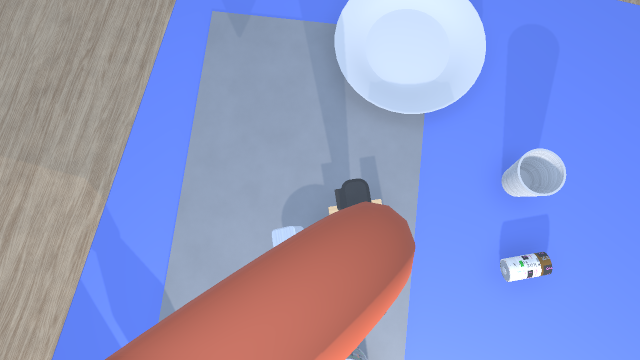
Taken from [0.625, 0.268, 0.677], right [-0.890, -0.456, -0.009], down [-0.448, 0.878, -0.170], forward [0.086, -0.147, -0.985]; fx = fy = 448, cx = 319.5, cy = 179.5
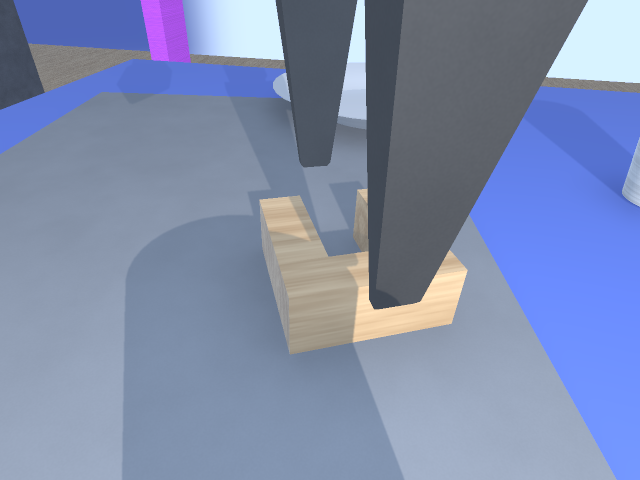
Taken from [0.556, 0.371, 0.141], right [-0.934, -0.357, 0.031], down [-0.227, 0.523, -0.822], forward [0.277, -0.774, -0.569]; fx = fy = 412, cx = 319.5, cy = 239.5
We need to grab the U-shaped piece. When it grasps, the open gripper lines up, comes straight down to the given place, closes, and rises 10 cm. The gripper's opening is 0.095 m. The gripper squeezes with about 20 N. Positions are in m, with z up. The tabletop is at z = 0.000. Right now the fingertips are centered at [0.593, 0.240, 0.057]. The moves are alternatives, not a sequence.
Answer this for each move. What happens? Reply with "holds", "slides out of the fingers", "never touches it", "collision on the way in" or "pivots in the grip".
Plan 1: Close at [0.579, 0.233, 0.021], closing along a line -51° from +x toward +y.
holds
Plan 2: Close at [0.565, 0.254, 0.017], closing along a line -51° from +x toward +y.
holds
